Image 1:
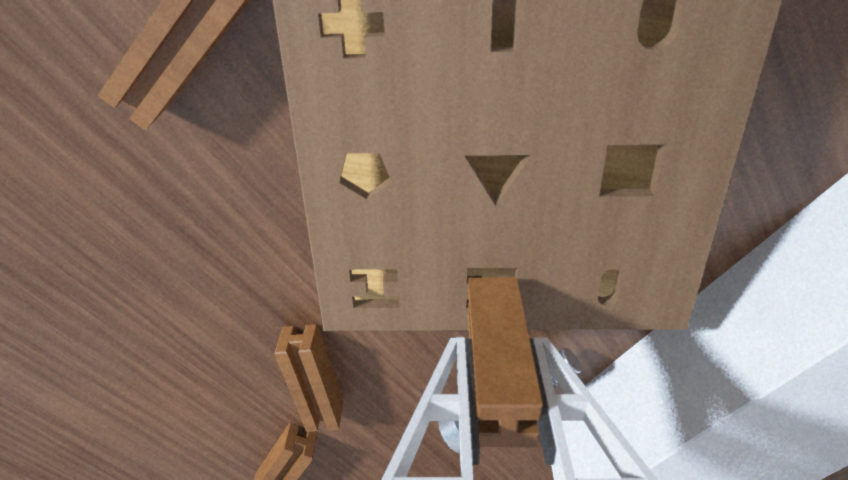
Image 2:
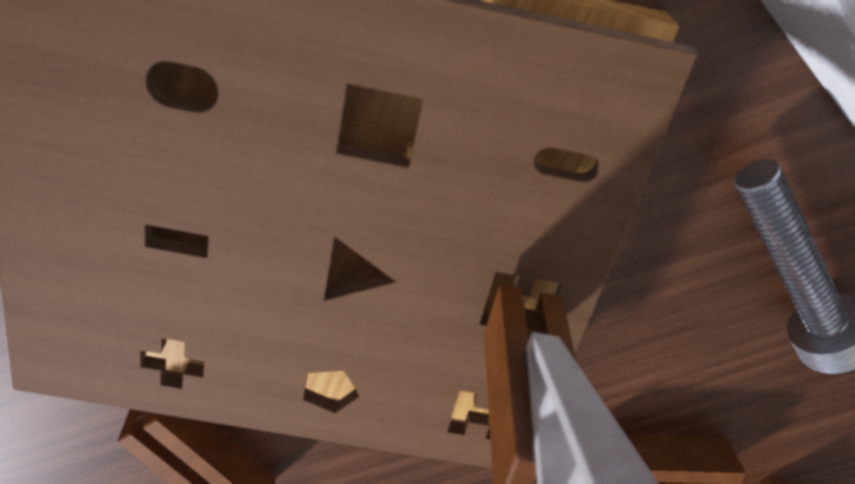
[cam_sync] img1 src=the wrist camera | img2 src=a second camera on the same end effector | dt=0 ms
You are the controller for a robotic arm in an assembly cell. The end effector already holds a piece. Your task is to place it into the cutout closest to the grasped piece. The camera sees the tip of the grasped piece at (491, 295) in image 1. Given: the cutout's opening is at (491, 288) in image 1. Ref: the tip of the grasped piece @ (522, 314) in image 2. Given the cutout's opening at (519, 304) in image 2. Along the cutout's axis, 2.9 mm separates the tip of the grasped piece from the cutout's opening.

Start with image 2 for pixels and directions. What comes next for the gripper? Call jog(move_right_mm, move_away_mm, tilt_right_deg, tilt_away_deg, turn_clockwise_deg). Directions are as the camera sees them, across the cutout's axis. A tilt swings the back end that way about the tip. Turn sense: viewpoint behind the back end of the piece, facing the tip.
jog(-0.3, -0.3, 0, 0, 0)
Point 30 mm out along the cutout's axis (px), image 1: (501, 364)
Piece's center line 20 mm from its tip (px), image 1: (497, 345)
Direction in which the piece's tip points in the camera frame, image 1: [0.02, -0.52, 0.85]
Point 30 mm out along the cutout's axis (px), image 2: (533, 407)
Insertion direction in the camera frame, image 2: [0.02, -0.53, 0.85]
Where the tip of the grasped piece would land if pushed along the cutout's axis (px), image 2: (521, 305)
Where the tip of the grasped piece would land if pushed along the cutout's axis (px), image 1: (490, 289)
